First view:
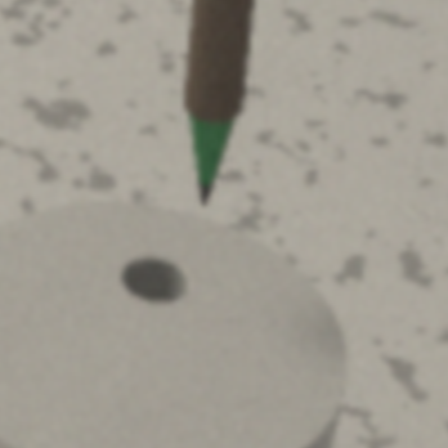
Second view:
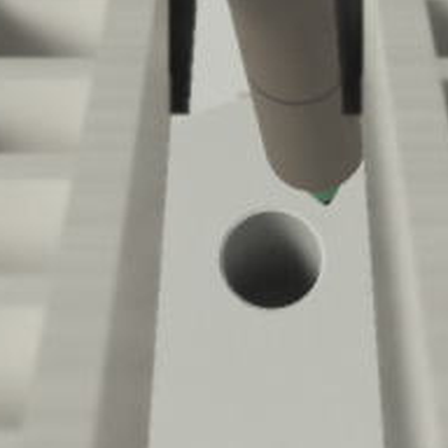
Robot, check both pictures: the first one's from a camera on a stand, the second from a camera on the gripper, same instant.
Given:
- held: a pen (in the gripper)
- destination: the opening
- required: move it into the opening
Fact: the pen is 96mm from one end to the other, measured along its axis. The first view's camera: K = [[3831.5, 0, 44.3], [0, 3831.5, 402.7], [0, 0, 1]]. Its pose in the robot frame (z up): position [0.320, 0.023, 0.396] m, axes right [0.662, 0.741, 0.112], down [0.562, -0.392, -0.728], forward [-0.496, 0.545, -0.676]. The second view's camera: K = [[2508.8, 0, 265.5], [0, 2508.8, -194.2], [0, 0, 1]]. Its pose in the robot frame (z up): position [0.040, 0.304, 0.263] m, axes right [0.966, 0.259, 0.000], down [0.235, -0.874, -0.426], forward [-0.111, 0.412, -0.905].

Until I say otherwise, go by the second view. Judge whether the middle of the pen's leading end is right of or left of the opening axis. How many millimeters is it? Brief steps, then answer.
Lower end at (326, 201), opening at (272, 258)
Gap along the axis ≈ 17.8 mm
Pushed straight in, it lands at (322, 249)
Its miss has a component of 49.8 px right
Scale that way ≈ 9.54 px/mm
Offset = 49.8 / 9.54 = 5.2 mm
So: Right, 5.2 mm
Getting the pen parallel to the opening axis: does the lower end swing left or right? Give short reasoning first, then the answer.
Lower end at (326, 201)
50 mm back along its center line: (292, 25)
If it were straight, that would be at (339, 25)
The difference has a component of 47.0 px left
At about 12.43 px/mm, that's 47.0 / 12.43 = 3.8 mm
Its back end leans asin(3.8 / 50) = 4° that way, so its lower end points right
So: Left
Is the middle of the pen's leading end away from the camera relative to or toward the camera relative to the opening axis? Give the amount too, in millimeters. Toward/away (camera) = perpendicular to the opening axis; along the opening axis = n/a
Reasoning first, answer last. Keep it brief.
The second view: lower end at (326, 201), opening at (272, 258)
The first view: lower end at (204, 204), opening at (156, 279)
Let g be the gap along the axis, d the offset away from the second view's camera, and s the offset to the right in the second view
s ≈ 5.2 mm
In the second view it looks 5.6 mm out along the axis: 0.26 g + 0.97 d - 0.04 s = 5.6
In the first view it looks 12.6 mm out along the axis: 0.76 g + 0.57 d - 0.31 s = 12.6
Solving: g = 17.8 mm, d = 1.2 mm
So: Away, 1.2 mm
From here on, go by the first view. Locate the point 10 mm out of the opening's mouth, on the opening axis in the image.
(165, 231)
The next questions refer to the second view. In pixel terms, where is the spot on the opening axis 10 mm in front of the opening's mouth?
(272, 232)
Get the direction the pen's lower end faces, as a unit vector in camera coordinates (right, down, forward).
[0.08, 0.43, 0.90]
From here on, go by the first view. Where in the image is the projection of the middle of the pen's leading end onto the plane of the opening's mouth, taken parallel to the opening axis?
(188, 290)
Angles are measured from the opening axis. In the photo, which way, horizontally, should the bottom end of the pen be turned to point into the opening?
Left
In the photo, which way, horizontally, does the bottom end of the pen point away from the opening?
Right
